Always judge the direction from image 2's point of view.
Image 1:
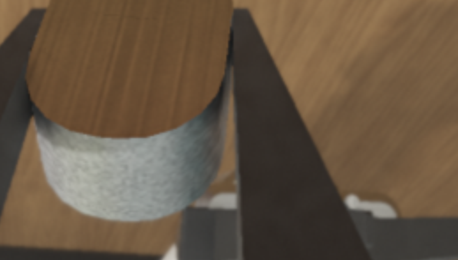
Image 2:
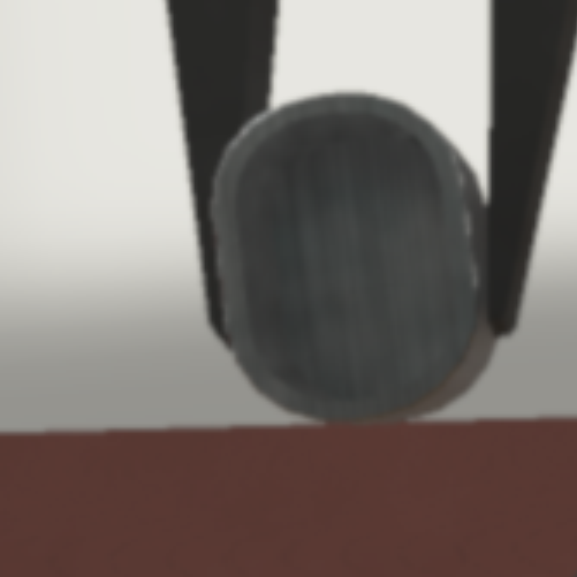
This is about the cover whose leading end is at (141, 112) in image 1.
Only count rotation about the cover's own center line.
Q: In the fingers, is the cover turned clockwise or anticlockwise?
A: Anticlockwise

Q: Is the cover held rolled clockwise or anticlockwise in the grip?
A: Anticlockwise

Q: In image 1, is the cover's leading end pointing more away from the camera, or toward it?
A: Away
